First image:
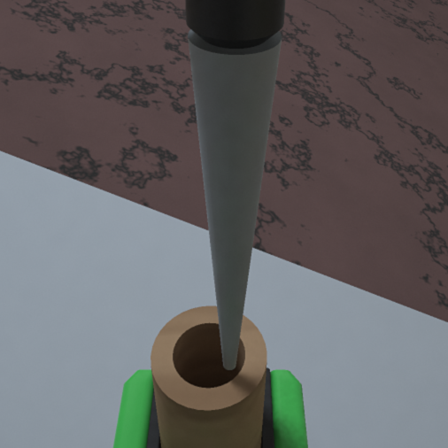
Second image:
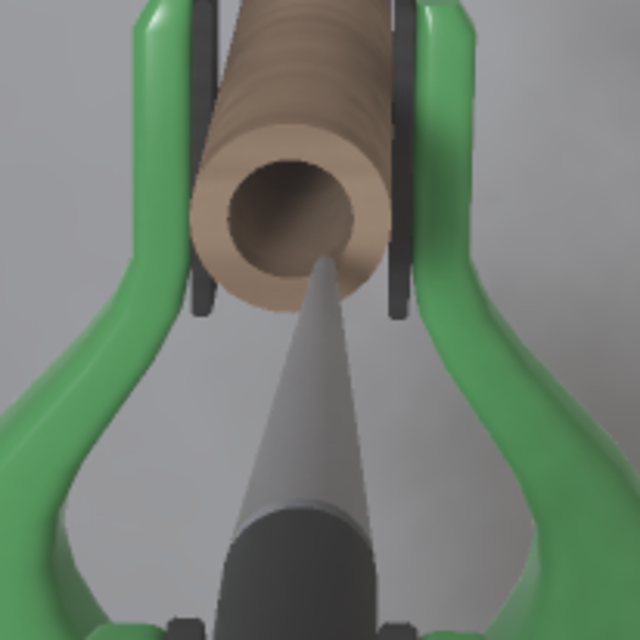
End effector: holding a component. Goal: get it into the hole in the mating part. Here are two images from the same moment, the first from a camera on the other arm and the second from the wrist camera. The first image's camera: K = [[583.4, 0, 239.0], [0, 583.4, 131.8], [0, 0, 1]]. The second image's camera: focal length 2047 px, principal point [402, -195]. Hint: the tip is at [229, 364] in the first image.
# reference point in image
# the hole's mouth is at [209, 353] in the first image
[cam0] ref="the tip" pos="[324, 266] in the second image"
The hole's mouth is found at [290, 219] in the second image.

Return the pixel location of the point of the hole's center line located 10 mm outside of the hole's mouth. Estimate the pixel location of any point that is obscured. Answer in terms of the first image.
[207, 290]

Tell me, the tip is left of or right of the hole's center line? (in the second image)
right

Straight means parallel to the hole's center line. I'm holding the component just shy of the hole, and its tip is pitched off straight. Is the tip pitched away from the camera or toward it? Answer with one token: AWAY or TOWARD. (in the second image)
AWAY

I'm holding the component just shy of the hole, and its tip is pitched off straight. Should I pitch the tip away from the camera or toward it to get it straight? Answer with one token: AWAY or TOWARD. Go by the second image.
TOWARD

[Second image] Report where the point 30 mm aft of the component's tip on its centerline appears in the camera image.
[304, 515]

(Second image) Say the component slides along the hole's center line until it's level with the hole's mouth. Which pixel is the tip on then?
[325, 254]

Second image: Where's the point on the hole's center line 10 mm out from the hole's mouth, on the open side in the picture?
[281, 294]

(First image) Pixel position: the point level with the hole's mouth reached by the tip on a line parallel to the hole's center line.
[229, 373]

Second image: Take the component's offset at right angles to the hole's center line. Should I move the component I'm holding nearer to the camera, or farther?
I should move it nearer.
